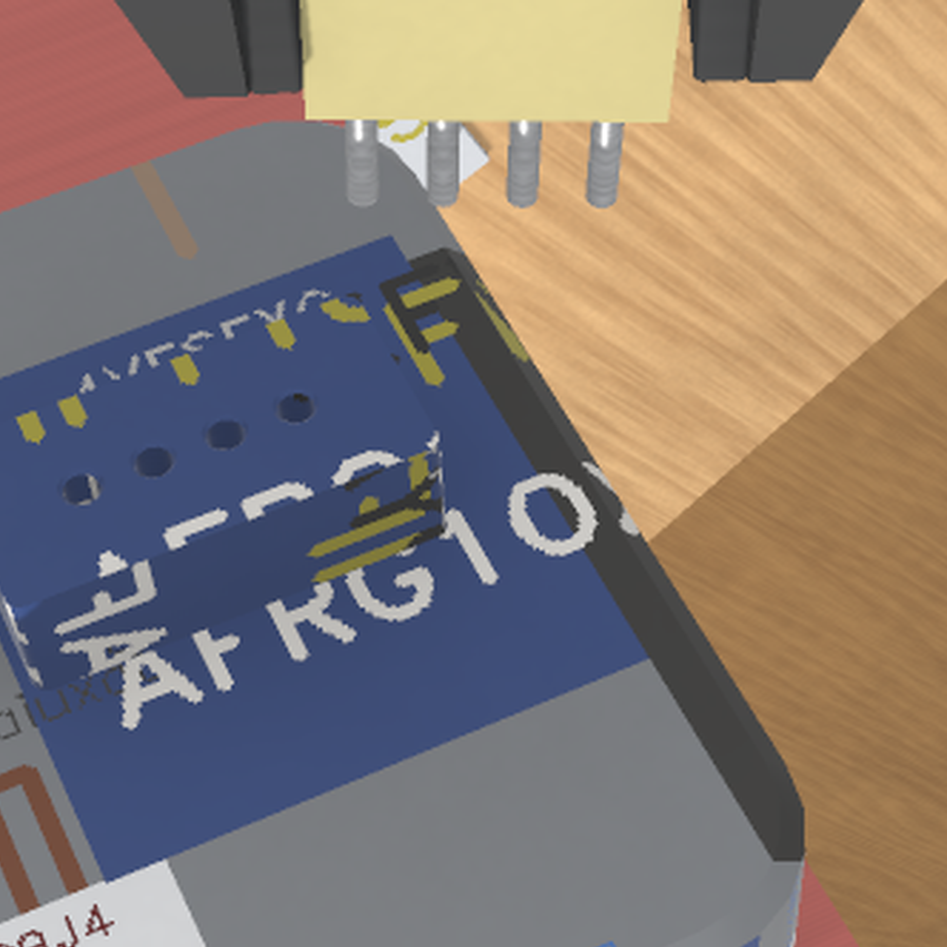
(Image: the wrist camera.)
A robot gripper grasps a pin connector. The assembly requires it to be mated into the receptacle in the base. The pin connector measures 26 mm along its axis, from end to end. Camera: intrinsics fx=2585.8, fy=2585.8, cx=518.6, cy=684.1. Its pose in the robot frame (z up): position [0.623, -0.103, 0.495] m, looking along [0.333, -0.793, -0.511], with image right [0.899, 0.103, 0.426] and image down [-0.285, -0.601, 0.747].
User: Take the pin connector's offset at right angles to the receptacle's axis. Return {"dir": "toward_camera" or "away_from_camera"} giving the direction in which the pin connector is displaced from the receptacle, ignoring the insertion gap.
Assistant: {"dir": "away_from_camera"}
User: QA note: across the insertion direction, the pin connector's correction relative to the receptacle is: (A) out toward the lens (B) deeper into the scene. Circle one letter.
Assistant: A
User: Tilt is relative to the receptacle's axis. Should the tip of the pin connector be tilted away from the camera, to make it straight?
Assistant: No
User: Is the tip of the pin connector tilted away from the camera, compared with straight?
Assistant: Yes
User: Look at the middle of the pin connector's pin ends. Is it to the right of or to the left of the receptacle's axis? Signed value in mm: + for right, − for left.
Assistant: 14.5
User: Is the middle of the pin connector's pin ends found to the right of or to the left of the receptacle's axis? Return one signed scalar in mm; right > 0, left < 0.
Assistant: 14.5
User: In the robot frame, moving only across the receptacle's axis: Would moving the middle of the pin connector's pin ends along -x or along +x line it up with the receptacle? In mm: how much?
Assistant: -x, 15.1 mm
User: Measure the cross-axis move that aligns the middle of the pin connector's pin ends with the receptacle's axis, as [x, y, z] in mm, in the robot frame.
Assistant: [-15.1, -2.3, 0.2]
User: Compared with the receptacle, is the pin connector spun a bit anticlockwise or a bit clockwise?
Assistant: clockwise
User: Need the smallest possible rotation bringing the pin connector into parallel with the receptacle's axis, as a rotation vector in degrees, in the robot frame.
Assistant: [-3, 0, 3]
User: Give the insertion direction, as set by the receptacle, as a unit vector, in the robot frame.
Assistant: [0.15, -0.99, 0.00]
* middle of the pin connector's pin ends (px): (482, 196)
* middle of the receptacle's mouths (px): (189, 445)
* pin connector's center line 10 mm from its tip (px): (488, 25)
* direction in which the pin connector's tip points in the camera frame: [-0.04, 0.54, 0.84]
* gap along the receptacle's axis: 8.7 mm
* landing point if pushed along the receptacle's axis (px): (490, 326)
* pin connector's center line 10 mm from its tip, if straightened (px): (471, 22)
